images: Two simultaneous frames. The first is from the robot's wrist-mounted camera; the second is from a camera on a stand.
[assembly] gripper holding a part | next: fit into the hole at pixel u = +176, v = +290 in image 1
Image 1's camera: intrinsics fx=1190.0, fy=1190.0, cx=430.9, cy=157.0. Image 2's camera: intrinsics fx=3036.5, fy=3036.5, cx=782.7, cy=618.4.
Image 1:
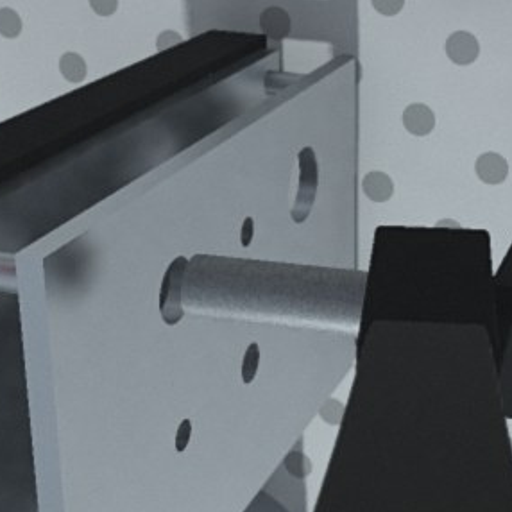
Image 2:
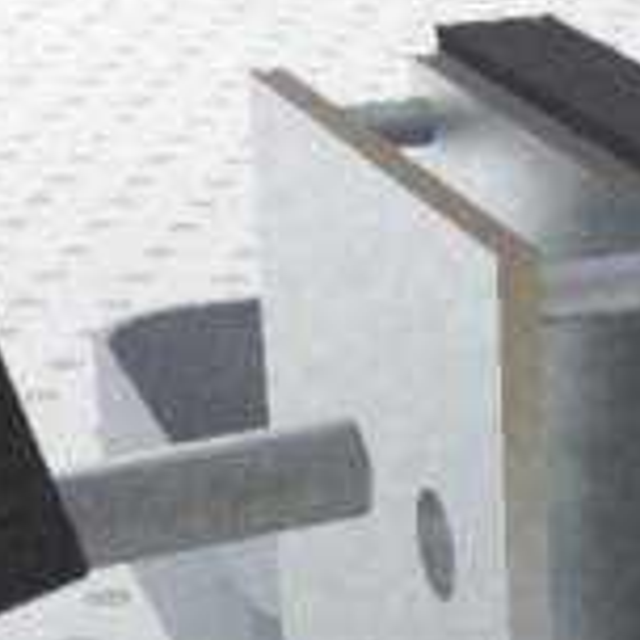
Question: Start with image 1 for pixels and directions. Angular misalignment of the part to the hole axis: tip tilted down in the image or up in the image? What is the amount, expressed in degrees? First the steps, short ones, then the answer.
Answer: Tip at [195, 285]
30 mm back along its center line: [408, 309]
If it were straight, that would be at [406, 318]
The difference has a component of 9.5 px up in the image
At about 7.83 px/mm, that's 9.5 / 7.83 = 1.2 mm
Its rear end leans asin(1.2 / 30) = 2° that way, so its tip points down in the image
So: Down, 2°
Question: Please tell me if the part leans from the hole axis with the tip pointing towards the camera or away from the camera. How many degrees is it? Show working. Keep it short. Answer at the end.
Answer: If it were straight, the part would be seen about 64° from end-on
It's seen about 65° from end-on
Its rear end leans 65 - 64 = 1° away from the camera, so its tip points towards the camera
So: Towards, 1°
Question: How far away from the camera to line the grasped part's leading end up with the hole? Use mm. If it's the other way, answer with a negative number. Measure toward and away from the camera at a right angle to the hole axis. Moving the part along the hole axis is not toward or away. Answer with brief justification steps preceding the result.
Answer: Image 1: tip at [195, 285], hole at [176, 290]
Image 2: tip at [355, 465], hole at [435, 545]
Let g be the gap along the axis, d the offset away from image 1's camera, and s the offset downward in image 1
s ≈ -1.1 mm
In image 1 it looks 2.3 mm out along the axis: 0.9 g + 0.44 d = 2.3
In image 2 it looks -7.8 mm across the axis (down is positive): 0.63 d - 0.77 s = -7.8
Solving: g = 9.3 mm, d = -13.7 mm
So: +13.7
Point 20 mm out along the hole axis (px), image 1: [302, 310]
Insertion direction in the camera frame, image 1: [-0.96, -0.11, 0.26]
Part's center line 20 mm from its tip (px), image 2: [123, 509]
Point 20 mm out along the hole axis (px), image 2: [216, 581]
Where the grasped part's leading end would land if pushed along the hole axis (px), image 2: [458, 449]
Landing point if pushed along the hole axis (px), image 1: [133, 276]
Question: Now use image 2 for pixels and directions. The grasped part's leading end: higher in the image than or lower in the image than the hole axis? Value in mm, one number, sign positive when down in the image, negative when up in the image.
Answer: -7.9
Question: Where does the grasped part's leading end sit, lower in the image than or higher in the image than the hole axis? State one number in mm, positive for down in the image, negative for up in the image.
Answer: -7.9
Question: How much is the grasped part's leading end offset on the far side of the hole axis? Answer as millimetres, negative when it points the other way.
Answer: -11.0
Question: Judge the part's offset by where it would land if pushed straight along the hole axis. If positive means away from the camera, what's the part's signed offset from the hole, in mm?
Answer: -11.0 mm
